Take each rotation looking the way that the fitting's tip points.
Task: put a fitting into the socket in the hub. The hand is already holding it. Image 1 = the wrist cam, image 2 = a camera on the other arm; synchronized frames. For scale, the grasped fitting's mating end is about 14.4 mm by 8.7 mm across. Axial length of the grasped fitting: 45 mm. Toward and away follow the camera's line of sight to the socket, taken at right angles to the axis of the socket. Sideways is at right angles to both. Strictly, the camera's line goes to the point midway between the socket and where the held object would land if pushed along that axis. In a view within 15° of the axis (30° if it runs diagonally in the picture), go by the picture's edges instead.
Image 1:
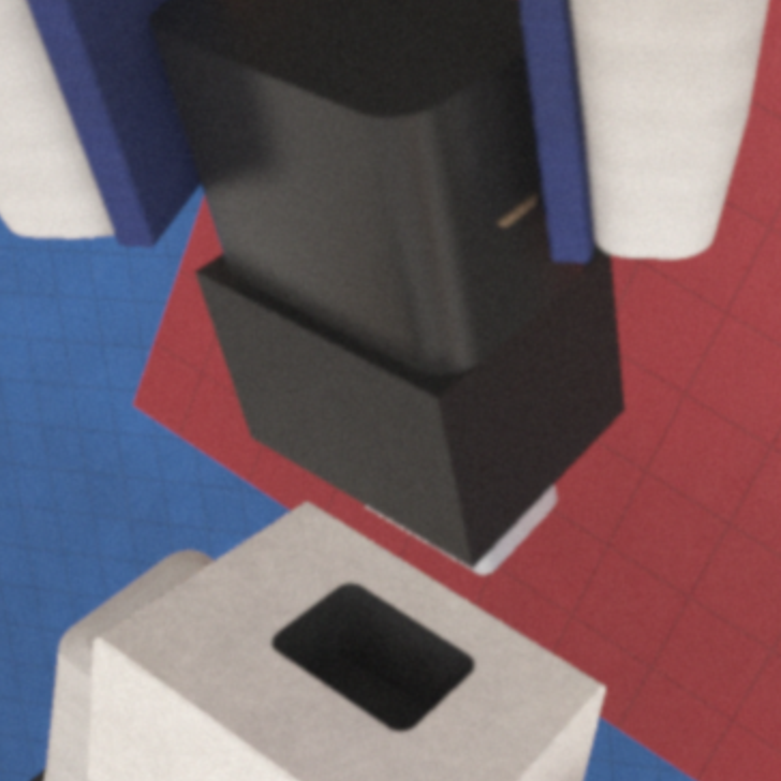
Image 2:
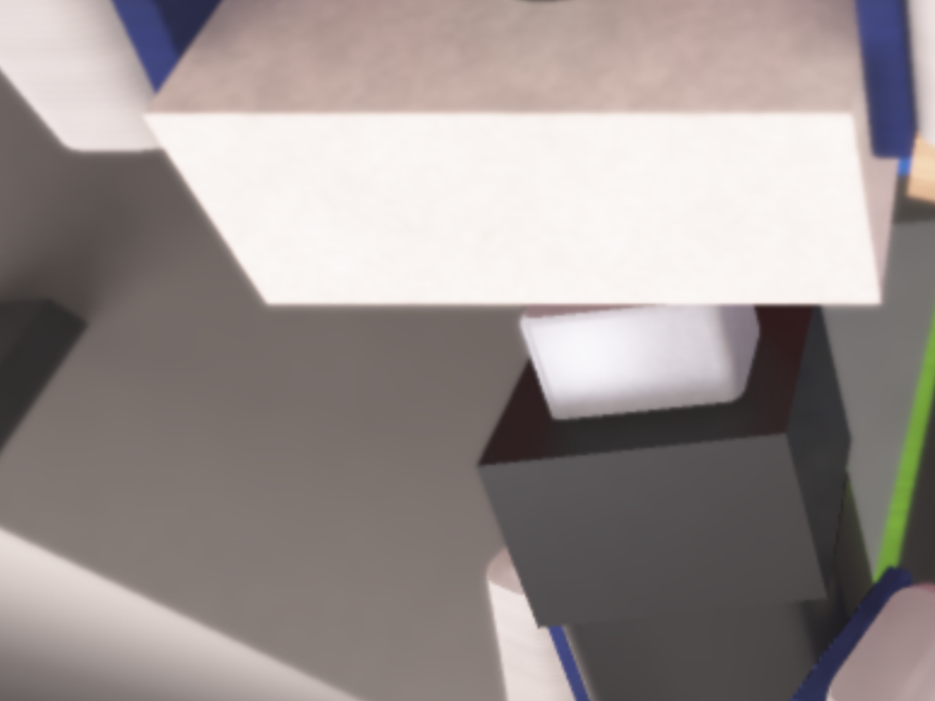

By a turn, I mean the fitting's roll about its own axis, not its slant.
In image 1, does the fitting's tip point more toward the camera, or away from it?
Away

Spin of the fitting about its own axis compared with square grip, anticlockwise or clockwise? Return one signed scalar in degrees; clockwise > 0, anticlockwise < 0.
29

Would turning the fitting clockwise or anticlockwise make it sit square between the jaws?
Anticlockwise
